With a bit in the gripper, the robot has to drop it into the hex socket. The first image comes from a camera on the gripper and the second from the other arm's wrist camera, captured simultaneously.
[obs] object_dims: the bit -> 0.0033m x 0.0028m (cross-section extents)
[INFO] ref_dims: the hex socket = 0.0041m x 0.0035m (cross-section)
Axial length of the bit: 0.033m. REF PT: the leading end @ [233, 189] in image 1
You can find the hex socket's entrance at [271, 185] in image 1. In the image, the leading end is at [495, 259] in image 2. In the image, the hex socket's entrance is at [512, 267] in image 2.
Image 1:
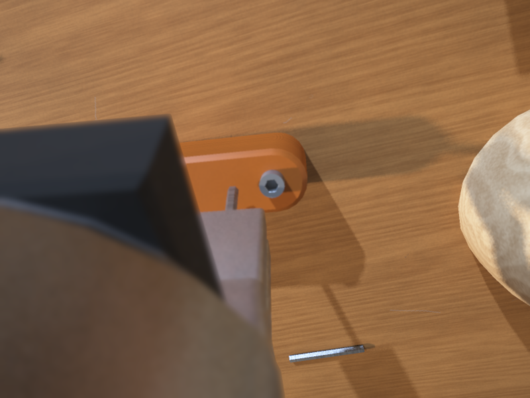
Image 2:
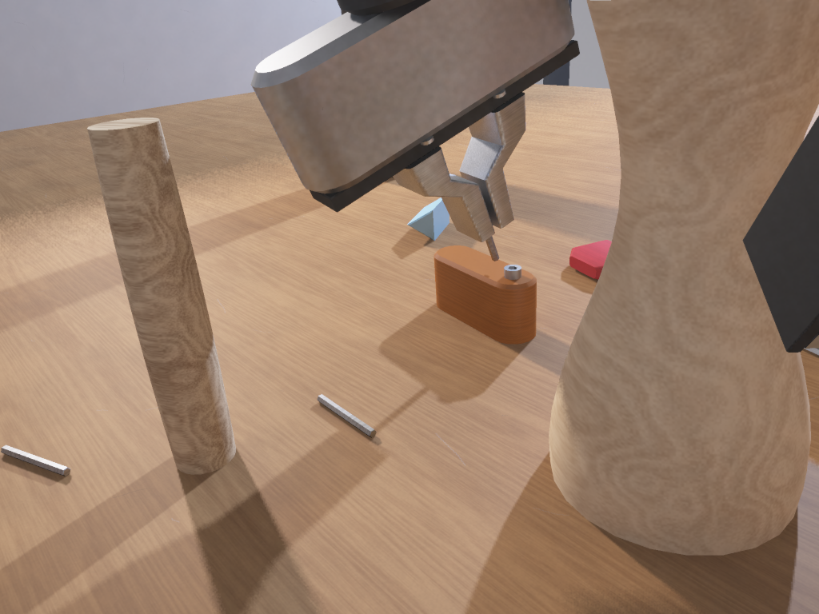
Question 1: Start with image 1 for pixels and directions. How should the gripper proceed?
Swing the bit's rear end 10 degrees to the left and 18 degrees nearer to the camera, pivoting on its leading end. Turn it 2 degrees anticlockwise, as seen from its rear end. Shift the bit 0.0102 m to the right and 0.0048 m nearer to the camera. Then push it straight in.

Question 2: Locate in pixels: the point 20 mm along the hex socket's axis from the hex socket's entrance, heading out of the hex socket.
[266, 212]

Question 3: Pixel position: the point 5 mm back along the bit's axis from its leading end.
[231, 201]

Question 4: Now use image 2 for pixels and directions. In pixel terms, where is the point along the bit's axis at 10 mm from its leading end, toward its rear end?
[489, 241]

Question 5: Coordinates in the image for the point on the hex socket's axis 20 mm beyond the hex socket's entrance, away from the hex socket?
[512, 222]

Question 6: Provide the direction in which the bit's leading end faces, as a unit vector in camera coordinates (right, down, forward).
[0.34, 0.73, 0.59]

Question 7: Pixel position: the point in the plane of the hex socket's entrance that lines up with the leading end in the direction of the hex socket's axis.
[495, 260]

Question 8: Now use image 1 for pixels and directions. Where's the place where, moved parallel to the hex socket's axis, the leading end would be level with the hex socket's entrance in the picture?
[233, 189]
